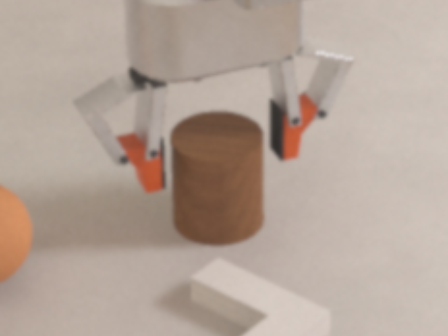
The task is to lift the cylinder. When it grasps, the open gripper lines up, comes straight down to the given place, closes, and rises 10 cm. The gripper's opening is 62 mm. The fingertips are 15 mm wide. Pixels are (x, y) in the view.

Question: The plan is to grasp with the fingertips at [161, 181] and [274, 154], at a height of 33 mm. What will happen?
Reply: It's held firmly, and lifts cleanly.
